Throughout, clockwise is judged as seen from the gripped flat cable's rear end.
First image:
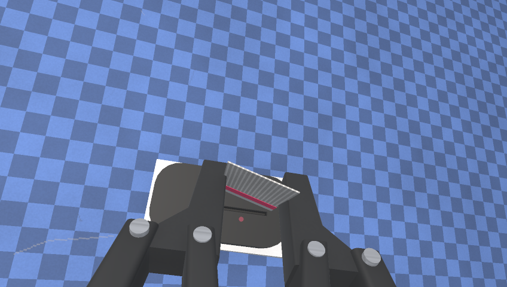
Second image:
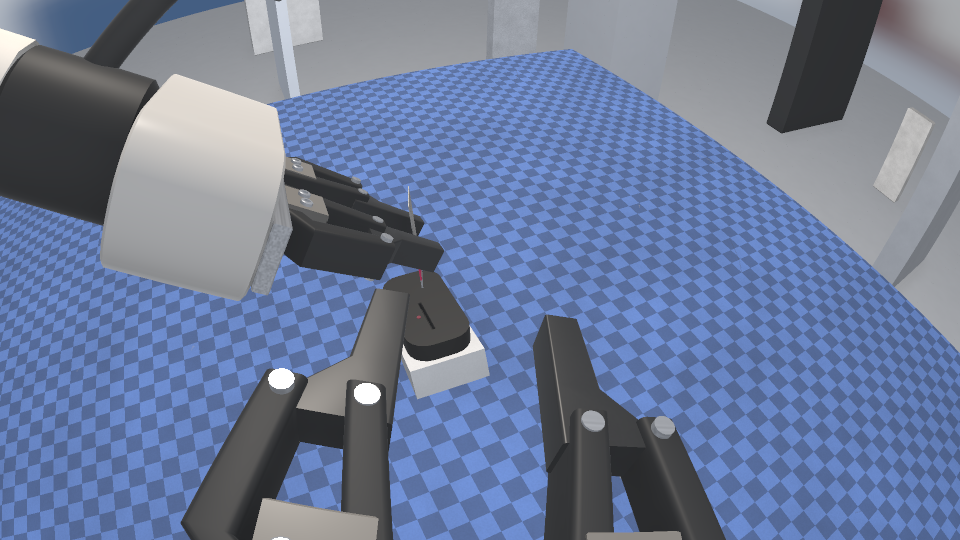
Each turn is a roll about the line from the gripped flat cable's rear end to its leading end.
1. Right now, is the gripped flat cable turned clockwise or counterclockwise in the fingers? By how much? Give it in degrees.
Clockwise, 16°
